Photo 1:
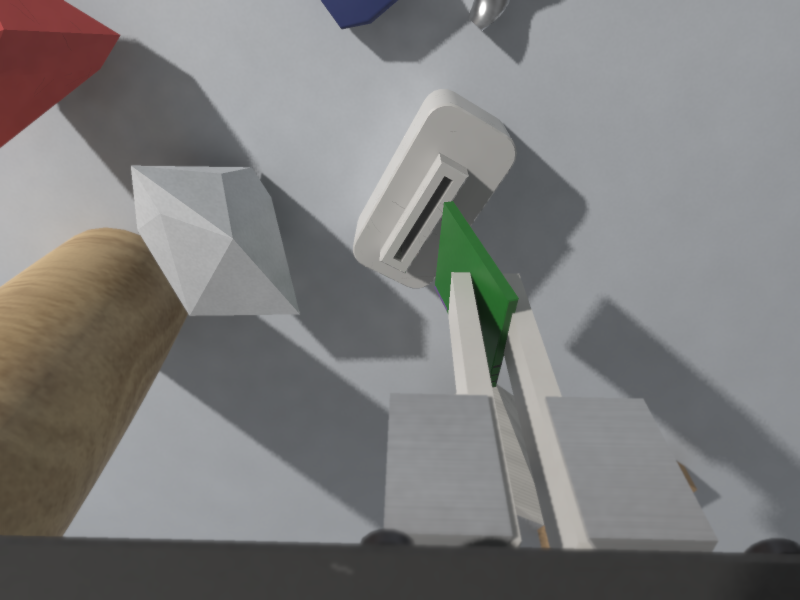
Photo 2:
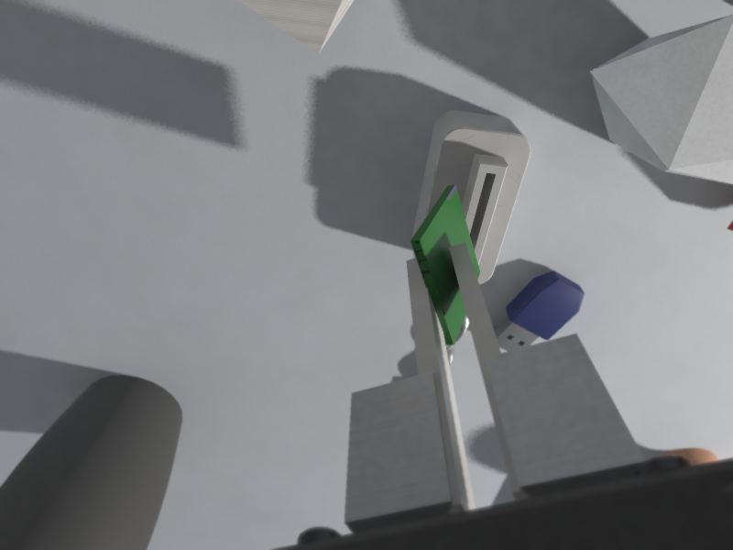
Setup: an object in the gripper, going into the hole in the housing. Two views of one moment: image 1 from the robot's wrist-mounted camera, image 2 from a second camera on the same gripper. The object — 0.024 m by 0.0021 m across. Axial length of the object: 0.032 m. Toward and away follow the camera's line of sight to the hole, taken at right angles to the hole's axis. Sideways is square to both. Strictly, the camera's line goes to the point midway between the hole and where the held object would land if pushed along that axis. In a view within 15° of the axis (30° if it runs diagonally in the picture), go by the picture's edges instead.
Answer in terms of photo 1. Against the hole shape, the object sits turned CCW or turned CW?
CCW
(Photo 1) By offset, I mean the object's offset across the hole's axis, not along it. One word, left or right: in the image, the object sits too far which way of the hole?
right
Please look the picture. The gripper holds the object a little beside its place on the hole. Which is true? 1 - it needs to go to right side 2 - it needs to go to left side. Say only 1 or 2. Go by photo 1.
2
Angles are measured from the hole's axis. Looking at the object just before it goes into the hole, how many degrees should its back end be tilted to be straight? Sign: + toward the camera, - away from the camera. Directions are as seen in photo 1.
+12.0°
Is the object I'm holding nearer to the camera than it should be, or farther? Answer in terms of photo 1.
It's farther than it should be.
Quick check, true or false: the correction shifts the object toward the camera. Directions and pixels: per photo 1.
True
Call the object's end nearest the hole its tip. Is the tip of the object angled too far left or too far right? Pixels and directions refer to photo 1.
Too far left
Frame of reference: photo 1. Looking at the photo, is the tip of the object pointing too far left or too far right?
It's pointing too far left.
